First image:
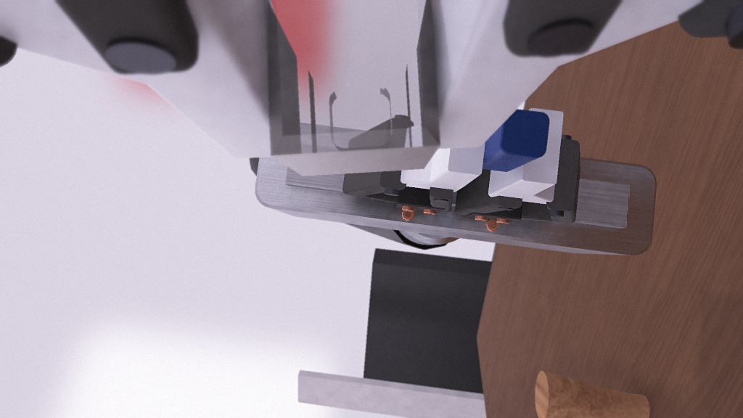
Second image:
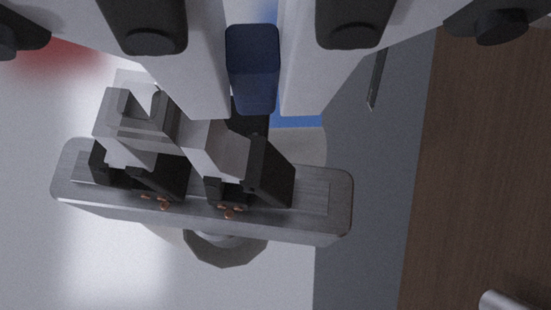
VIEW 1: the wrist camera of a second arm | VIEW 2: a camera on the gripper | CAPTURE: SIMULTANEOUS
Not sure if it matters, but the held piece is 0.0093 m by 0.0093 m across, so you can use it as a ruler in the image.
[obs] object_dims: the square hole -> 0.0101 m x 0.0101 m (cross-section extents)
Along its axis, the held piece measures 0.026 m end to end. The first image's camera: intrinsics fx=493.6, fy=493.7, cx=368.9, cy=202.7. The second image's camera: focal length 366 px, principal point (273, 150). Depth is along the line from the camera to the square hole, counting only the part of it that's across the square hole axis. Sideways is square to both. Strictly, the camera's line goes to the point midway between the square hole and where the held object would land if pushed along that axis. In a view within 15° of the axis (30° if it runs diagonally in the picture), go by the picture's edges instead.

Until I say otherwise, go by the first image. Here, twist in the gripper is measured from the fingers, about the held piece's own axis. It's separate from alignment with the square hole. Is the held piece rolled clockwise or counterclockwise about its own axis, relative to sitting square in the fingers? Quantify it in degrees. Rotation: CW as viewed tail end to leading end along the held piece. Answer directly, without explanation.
0°
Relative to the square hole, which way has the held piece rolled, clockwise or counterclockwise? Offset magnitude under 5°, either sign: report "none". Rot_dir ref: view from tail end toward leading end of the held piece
counterclockwise
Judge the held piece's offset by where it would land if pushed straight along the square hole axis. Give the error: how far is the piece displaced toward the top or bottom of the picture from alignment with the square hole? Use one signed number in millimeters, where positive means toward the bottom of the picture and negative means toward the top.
-1 mm
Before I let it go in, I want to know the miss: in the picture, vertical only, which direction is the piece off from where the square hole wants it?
Up
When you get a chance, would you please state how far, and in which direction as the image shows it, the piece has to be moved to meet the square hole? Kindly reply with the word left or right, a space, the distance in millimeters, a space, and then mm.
left 32 mm
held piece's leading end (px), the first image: (525, 132)
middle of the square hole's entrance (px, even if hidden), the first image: (361, 123)
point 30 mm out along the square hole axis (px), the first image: (367, 150)
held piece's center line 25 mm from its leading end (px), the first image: (496, 151)
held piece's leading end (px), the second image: (255, 96)
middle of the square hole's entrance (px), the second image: (139, 99)
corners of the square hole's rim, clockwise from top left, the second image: (124, 79), (161, 84), (154, 119), (116, 114)
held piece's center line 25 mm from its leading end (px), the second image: (252, 49)
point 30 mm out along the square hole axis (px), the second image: (87, 50)
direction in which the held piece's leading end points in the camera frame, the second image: [-0.03, 0.18, 0.98]
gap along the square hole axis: 13 mm
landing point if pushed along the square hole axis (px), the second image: (256, 111)
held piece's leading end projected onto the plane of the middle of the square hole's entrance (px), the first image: (546, 118)
